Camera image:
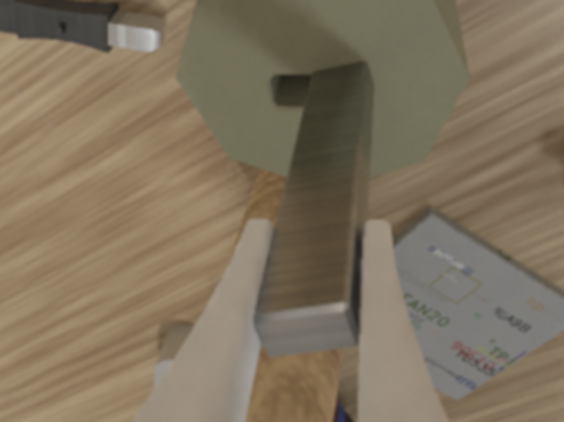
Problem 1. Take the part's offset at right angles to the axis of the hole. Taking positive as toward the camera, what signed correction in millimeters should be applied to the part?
-7.2 mm
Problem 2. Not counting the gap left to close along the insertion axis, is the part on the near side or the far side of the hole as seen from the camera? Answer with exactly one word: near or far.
near
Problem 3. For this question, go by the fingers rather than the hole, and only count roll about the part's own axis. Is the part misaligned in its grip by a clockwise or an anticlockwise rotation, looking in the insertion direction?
Anticlockwise
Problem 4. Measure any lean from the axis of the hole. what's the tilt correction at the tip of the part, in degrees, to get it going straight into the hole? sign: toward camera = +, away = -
+6°
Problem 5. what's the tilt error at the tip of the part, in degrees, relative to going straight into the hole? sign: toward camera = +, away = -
-6°
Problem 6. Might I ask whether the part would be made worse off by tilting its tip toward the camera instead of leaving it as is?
No
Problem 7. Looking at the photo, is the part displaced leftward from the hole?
No
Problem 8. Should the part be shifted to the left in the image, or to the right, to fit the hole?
It should be shifted to the left.
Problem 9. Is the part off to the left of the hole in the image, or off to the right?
It's off to the right.
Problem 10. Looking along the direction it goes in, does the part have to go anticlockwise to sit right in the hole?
No
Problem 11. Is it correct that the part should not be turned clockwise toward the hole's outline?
No
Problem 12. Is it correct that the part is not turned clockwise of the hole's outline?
Yes
